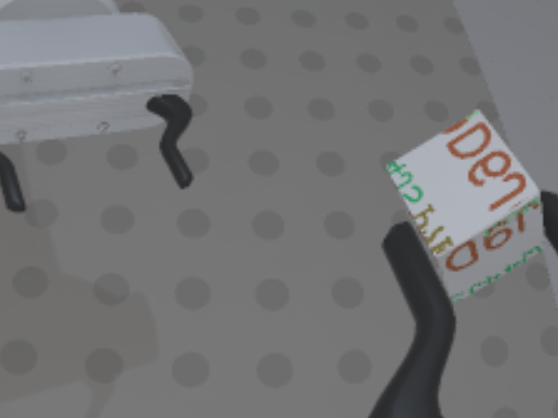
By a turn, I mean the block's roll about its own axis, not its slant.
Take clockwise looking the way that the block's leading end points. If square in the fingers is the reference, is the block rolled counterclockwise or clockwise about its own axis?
Counterclockwise
